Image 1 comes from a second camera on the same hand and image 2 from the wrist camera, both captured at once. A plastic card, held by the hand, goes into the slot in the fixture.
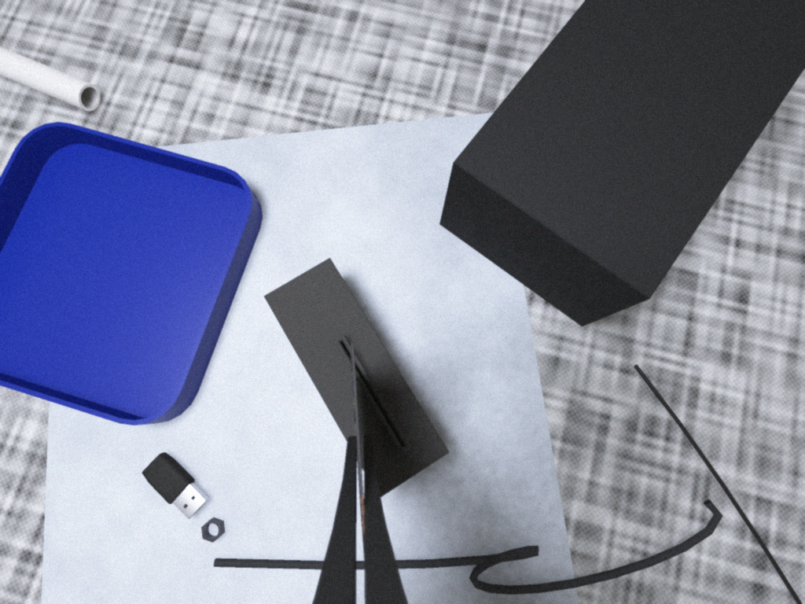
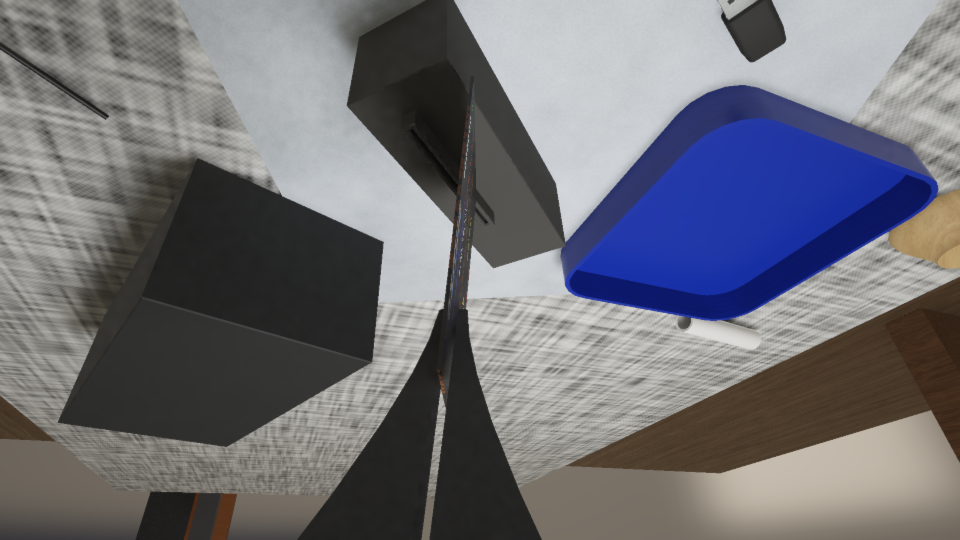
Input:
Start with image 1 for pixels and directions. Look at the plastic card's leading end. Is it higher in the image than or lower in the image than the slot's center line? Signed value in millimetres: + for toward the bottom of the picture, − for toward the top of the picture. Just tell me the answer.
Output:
19.7

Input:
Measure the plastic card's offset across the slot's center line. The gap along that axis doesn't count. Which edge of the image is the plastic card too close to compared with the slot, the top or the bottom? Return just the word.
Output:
bottom
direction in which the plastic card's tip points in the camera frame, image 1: [-0.10, 0.26, 0.96]
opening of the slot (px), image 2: (453, 183)
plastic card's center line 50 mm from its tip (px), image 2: (460, 277)
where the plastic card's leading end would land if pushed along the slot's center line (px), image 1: (357, 438)
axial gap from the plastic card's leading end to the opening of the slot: 1.6 mm
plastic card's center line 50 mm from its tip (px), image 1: (357, 441)
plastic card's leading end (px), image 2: (473, 145)

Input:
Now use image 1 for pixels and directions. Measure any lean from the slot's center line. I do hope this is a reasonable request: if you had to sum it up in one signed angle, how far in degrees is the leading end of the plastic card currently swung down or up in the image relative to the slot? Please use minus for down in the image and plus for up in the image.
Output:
-3°

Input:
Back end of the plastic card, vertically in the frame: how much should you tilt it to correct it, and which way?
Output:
3°, down
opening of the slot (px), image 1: (371, 392)
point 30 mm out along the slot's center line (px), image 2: (453, 250)
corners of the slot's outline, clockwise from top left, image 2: (410, 133), (414, 132), (487, 222), (484, 223)
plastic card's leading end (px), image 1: (356, 438)
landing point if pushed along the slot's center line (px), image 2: (473, 141)

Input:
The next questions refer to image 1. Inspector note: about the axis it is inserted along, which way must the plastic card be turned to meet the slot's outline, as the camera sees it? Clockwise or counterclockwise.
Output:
counterclockwise

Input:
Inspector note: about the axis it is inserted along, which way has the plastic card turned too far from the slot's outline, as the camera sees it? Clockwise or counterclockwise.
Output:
clockwise
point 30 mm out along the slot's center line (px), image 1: (366, 391)

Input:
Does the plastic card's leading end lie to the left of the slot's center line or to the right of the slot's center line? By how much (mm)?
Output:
left, 6.0 mm

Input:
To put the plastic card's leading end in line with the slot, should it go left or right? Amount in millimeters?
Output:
right, 6.0 mm
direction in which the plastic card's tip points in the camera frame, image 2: [0.07, -0.85, 0.51]

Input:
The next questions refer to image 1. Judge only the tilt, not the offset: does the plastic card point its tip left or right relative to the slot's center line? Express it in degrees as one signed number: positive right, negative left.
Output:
-5

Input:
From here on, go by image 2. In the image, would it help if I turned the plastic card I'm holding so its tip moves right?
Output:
No
